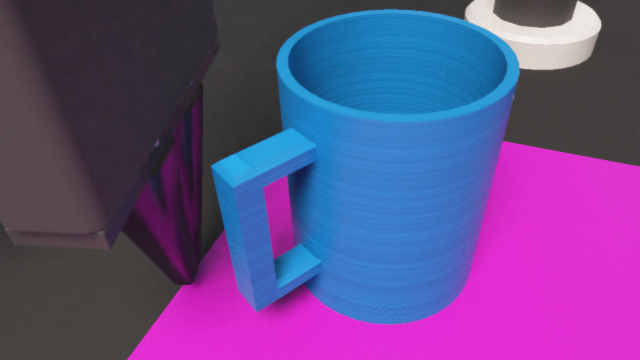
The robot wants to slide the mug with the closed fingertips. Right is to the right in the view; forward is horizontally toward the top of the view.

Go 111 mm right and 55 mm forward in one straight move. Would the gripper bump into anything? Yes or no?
Yes
